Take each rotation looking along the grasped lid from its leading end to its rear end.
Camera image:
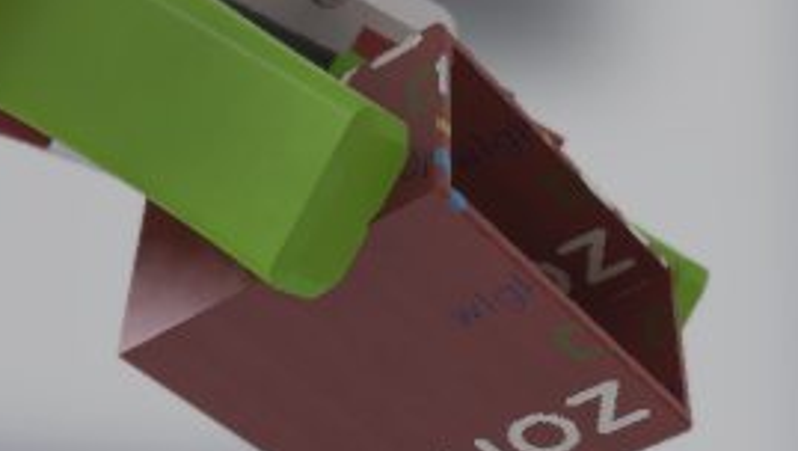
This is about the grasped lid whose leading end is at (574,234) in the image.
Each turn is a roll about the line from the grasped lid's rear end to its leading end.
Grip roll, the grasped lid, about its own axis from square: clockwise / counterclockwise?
clockwise
